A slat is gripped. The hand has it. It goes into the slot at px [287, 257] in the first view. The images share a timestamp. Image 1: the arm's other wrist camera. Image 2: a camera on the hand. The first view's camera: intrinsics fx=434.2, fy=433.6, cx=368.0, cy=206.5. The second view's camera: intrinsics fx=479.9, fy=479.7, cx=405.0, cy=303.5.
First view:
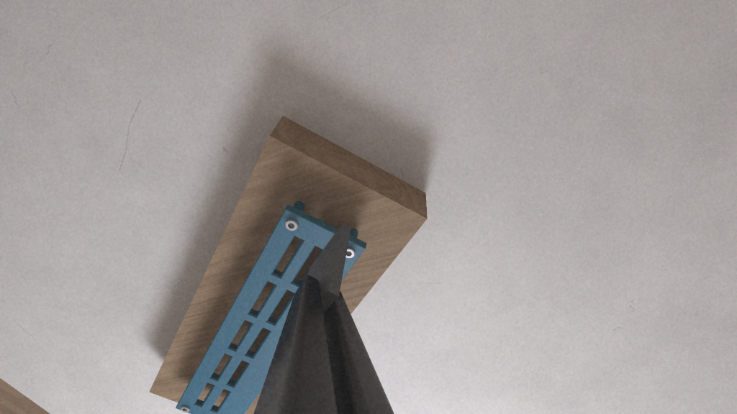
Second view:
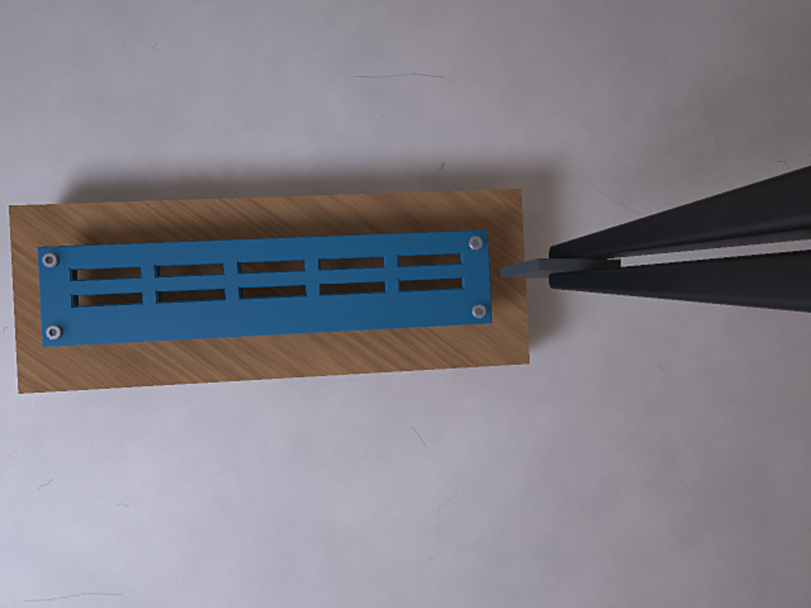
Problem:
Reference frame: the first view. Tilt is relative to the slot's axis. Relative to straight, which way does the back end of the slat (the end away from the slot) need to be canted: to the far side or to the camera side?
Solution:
Far side
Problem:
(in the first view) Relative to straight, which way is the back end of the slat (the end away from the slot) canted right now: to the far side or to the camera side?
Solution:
Camera side
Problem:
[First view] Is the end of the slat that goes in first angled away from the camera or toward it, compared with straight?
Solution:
away
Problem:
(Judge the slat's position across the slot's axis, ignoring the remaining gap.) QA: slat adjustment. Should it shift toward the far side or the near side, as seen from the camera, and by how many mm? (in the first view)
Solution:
Far side, 32.3 mm
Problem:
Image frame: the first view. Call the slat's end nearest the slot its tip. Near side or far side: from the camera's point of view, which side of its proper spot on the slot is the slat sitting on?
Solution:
Near side
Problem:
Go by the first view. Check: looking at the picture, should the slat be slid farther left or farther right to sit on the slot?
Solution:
Farther left
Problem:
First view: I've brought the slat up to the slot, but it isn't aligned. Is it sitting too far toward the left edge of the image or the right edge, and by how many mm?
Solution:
The right edge, 15.3 mm
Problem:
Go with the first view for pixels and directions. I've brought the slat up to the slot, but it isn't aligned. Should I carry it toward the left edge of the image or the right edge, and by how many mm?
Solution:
The left edge, 15.3 mm
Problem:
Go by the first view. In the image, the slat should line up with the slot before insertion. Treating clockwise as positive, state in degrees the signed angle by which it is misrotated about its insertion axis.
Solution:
+3°
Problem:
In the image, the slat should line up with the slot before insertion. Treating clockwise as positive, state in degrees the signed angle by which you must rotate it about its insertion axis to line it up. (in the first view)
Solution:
-3°
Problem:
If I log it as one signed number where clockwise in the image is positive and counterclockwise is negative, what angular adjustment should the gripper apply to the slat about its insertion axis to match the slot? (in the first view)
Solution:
-3°
